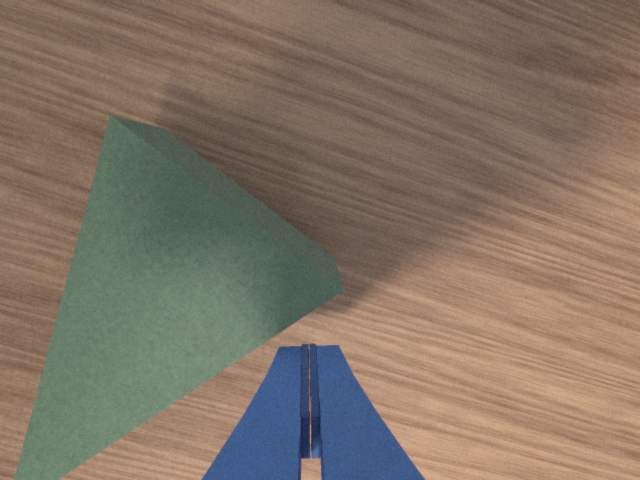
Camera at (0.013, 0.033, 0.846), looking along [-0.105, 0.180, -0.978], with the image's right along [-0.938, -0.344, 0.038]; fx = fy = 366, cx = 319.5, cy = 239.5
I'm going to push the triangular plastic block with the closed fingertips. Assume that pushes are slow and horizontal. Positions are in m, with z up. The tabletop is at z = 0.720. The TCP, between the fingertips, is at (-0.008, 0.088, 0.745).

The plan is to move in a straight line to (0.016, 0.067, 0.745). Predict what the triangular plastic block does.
It slides, and turns counterclockwise by about 25° (seen from above).

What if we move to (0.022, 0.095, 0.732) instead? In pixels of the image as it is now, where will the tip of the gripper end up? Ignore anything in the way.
(218, 332)

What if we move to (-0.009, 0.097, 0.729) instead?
(301, 361)

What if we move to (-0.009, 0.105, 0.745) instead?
(294, 410)

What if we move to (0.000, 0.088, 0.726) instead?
(288, 327)

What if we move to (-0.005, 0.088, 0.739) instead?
(300, 349)
